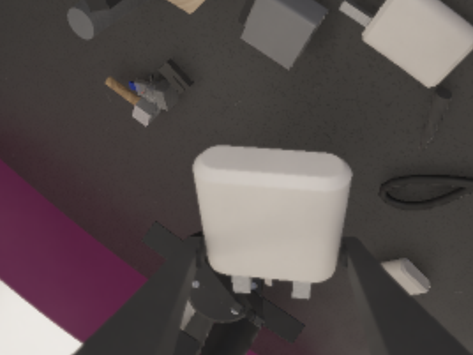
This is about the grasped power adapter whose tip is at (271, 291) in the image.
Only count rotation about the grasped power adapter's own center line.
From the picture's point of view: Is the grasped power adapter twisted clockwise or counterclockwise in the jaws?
Clockwise
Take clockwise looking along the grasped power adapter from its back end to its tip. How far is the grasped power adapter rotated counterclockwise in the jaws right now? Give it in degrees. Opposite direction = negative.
-7
